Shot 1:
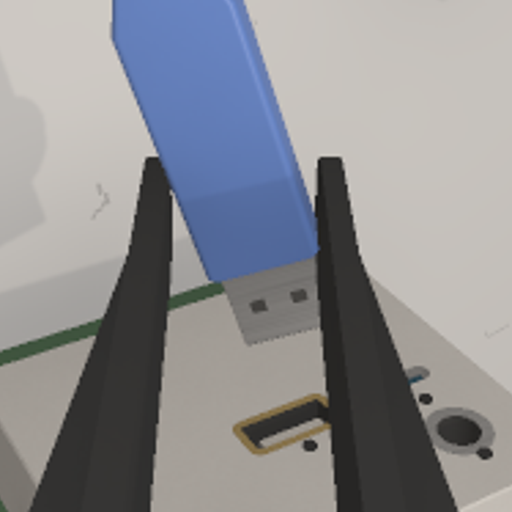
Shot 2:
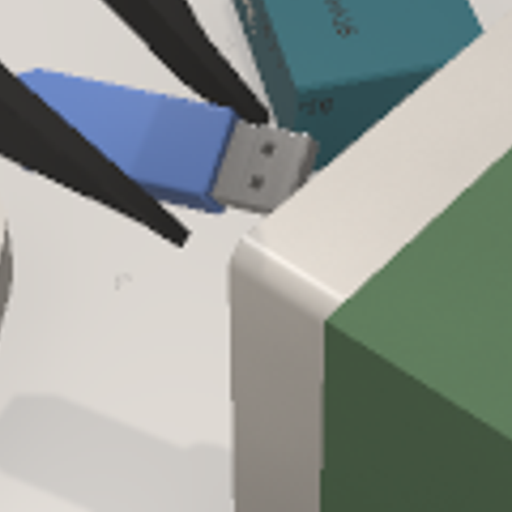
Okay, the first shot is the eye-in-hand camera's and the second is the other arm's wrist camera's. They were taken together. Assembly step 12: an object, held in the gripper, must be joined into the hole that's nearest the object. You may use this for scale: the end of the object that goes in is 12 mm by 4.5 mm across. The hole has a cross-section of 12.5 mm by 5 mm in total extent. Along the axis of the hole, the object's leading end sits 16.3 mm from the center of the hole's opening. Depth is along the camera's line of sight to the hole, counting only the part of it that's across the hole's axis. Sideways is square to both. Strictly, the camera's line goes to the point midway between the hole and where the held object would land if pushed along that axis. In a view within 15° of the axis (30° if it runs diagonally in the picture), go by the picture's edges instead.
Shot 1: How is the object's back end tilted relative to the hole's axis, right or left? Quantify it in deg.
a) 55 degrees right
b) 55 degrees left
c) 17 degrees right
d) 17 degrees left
d
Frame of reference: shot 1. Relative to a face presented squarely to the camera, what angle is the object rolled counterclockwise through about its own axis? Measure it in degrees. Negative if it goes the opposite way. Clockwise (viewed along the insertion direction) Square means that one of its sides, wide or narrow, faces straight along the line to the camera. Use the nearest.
-10
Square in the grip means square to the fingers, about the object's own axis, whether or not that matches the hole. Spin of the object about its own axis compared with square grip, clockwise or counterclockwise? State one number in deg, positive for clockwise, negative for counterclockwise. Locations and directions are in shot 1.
0
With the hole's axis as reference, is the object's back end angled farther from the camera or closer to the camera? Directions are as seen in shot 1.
Closer
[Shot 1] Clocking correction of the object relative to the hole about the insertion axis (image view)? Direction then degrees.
CCW 30 deg
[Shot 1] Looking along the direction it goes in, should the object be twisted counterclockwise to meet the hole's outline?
Yes.
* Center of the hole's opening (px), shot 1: (288, 423)
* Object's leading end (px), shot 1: (290, 325)
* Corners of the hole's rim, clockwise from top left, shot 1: (239, 428), (317, 398), (337, 419), (258, 450)
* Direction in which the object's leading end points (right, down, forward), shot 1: [0.30, 0.81, 0.50]
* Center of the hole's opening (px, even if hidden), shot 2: (391, 231)
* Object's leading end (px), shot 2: (303, 179)
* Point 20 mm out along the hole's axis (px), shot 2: (283, 166)
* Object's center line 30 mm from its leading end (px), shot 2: (121, 139)
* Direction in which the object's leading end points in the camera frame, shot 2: [0.93, 0.16, -0.35]
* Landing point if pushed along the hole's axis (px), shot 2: (391, 232)
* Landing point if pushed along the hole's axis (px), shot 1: (288, 422)
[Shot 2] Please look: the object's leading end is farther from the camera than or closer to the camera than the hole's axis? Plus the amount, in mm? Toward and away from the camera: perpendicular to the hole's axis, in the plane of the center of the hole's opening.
Farther, 0.2 mm
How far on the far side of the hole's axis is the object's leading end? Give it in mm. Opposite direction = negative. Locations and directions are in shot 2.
0.2
